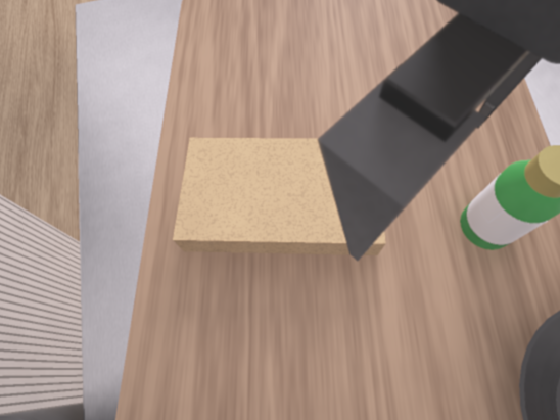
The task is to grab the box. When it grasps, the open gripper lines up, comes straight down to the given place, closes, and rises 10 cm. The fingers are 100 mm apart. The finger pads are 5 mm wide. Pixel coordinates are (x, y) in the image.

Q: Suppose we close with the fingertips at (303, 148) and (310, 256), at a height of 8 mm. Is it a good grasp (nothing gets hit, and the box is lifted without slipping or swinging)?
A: Yes
